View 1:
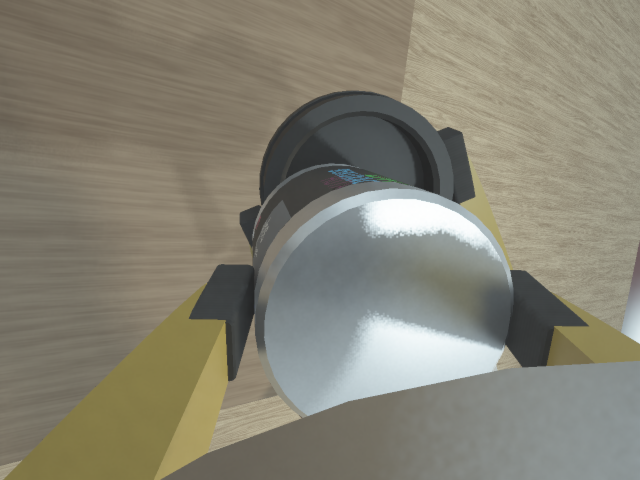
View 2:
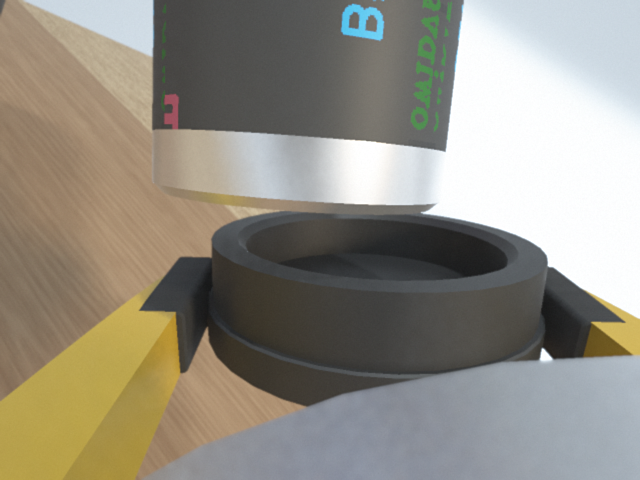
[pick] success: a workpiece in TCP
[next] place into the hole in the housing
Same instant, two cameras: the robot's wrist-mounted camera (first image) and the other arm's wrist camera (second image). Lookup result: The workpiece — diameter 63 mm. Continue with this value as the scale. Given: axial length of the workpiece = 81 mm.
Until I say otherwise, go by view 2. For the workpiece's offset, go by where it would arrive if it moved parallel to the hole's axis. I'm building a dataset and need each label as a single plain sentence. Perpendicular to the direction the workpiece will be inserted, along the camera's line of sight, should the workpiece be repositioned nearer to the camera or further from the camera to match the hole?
It should be repositioned further from the camera.

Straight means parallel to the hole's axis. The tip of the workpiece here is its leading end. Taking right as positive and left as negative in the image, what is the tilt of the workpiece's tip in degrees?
-2°

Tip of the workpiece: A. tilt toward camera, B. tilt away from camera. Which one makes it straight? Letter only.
B

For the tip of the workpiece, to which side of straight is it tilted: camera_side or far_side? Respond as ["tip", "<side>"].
["tip", "camera_side"]

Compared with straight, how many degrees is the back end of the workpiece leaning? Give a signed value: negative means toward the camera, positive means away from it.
+4°

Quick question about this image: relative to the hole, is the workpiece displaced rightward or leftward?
It's displaced leftward.

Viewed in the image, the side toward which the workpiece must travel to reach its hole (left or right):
Right
